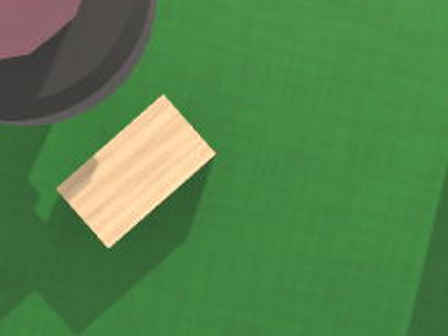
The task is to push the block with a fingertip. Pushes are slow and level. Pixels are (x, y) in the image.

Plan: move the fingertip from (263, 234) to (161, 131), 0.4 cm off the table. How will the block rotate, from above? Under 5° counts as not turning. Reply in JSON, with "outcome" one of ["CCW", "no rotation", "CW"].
{"outcome": "CCW"}
